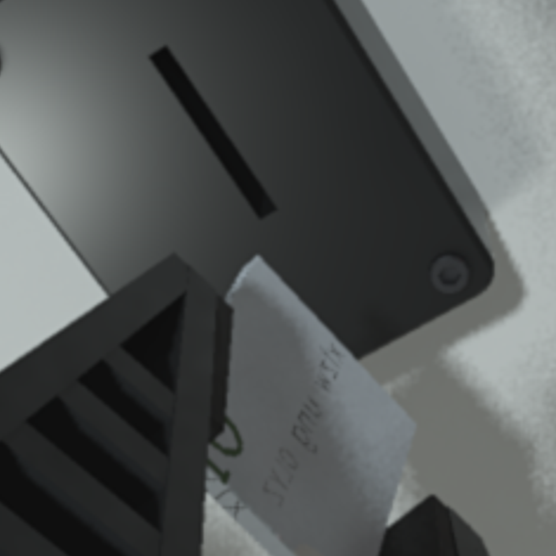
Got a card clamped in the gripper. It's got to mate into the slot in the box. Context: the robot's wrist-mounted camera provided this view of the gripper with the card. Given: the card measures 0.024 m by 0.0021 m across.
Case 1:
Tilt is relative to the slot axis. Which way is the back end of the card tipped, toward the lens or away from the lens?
Away from the lens
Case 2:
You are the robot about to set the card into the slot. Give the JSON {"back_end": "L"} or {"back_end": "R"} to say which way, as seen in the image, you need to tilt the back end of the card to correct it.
{"back_end": "R"}
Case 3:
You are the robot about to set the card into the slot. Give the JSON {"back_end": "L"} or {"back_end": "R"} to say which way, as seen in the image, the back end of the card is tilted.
{"back_end": "L"}
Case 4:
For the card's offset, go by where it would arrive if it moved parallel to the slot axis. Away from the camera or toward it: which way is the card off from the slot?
away
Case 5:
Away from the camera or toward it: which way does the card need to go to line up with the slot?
toward
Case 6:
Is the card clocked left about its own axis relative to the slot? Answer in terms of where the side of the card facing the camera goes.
Yes
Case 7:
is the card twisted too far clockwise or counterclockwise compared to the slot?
counterclockwise
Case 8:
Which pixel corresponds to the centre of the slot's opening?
(214, 134)
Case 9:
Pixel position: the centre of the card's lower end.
(332, 346)
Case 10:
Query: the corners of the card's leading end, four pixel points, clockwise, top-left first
(244, 266), (258, 254), (417, 423), (402, 433)
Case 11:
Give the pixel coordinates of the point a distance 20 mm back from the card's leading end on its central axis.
(287, 450)
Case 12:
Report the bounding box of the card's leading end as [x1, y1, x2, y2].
[244, 254, 417, 433]
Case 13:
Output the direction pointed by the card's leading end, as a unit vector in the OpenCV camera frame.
[0.23, -0.51, 0.83]
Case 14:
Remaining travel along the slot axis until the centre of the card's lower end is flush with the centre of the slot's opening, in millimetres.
40.6 mm
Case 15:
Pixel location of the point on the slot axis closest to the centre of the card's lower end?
(178, 267)
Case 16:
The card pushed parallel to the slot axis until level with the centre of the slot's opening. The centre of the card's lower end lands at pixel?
(337, 200)
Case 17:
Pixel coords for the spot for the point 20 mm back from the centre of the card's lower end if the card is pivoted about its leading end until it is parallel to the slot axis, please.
(328, 447)
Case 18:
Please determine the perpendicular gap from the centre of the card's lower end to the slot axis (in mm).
17.5
